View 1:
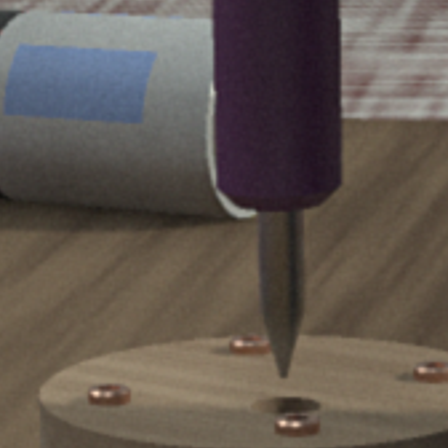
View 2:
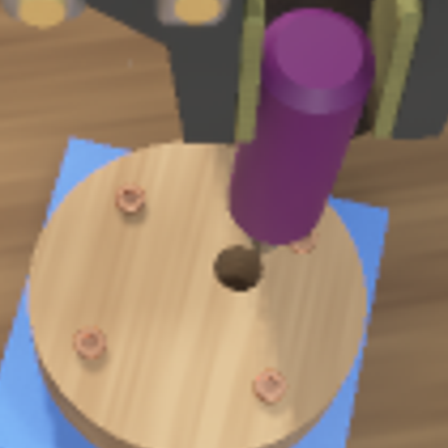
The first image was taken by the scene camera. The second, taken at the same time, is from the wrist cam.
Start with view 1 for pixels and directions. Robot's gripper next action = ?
Move the grasped pin 3.1 mm away from the camera. Then guide it straight in.
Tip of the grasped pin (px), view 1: [283, 377]
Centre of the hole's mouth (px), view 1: [286, 405]
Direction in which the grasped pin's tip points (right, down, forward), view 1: [0.06, 0.96, 0.28]
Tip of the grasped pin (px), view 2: [260, 254]
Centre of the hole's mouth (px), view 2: [238, 268]
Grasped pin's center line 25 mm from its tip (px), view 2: [278, 191]
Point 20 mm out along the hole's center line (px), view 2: [250, 218]
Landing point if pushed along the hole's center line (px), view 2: [257, 263]
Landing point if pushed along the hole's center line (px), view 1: [283, 412]
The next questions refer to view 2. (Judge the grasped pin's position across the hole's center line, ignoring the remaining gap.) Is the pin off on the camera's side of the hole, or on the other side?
the other side
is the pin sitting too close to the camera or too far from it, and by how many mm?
too far from the camera, 1.6 mm
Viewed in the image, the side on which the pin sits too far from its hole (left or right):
Right
